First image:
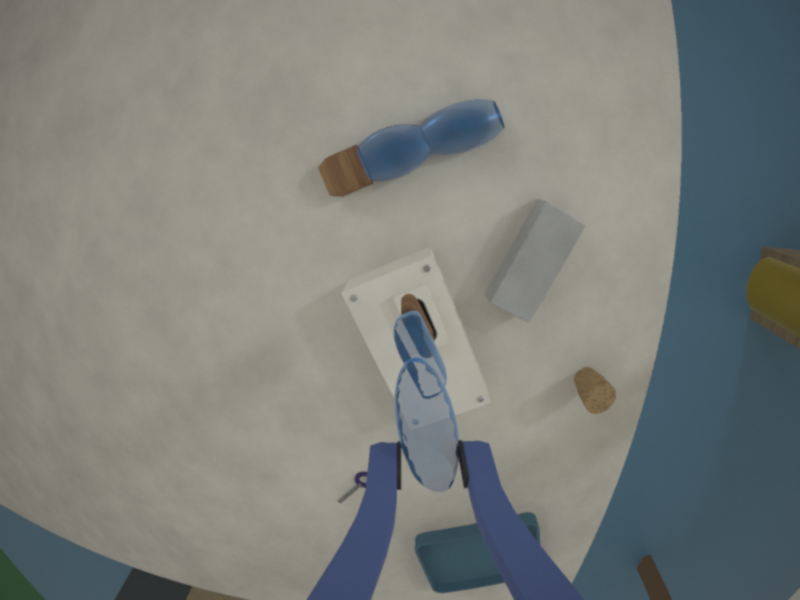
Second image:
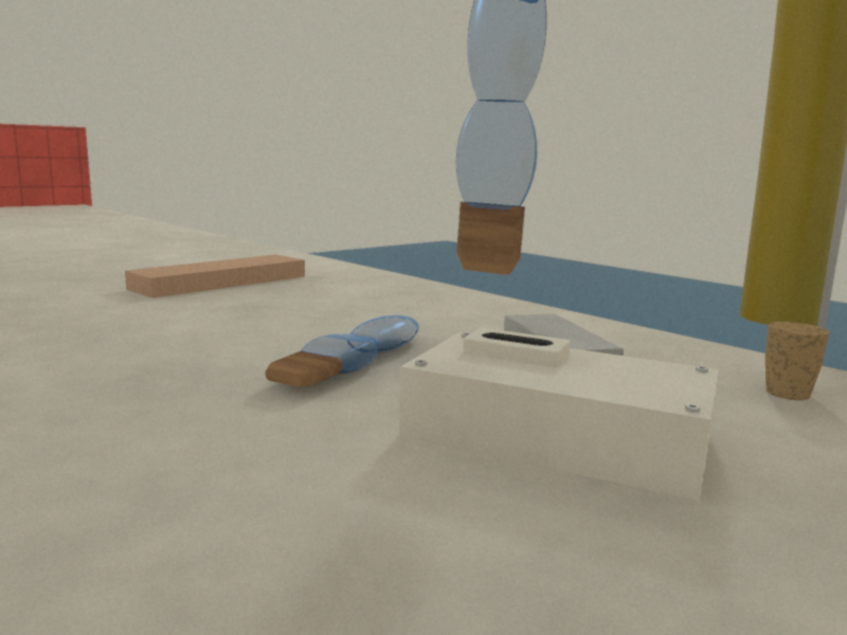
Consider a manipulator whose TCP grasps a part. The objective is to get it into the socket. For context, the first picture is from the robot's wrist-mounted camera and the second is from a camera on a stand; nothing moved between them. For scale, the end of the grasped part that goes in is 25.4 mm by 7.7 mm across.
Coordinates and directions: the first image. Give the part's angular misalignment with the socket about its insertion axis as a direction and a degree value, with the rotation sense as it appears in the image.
anticlockwise 2 deg

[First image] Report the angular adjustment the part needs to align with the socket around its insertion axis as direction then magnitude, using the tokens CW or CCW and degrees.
CW 2

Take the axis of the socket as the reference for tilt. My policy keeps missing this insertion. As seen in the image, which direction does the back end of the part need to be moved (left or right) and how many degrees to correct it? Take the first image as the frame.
Left, 2 degrees

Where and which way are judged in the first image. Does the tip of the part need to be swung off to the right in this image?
Yes.

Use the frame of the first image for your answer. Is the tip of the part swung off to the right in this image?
No.

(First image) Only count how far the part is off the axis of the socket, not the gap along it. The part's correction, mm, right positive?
3 mm

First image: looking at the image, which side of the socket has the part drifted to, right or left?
left

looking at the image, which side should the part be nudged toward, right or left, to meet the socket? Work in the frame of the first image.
right

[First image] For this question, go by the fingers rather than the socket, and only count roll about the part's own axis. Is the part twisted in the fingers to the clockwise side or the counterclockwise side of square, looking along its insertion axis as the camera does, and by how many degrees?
the counterclockwise side, 26 degrees

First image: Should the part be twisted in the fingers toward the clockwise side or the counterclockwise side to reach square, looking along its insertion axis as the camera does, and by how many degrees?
the clockwise side, 26 degrees

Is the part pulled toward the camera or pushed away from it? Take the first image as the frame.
pulled
